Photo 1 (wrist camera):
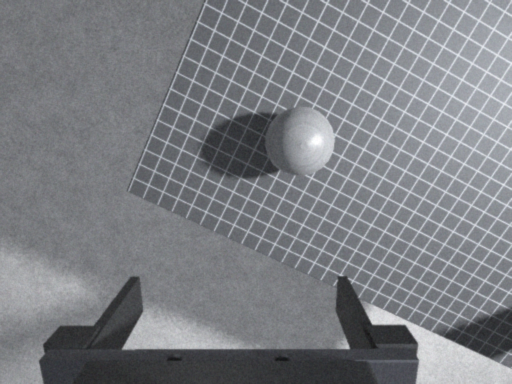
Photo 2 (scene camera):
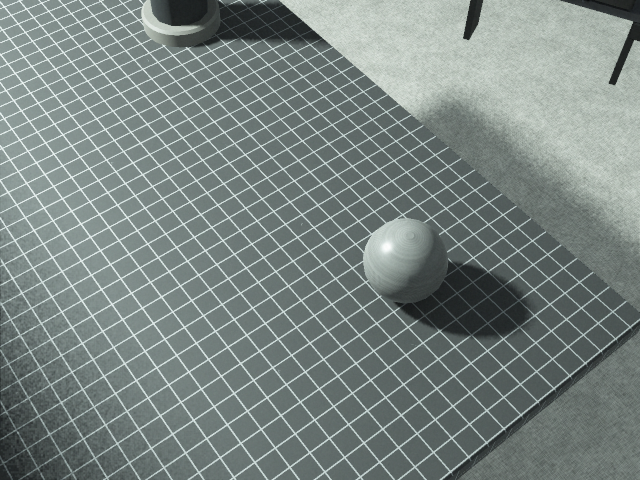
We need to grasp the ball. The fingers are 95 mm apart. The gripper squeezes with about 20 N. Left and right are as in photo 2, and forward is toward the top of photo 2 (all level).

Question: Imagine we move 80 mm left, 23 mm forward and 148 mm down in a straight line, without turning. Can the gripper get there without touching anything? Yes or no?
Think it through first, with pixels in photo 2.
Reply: Path of the gripper's tip: (541, 53) to (398, 172)
Height above the table: 247 mm to 99 mm
Nothing is in the way.
Answer: Yes
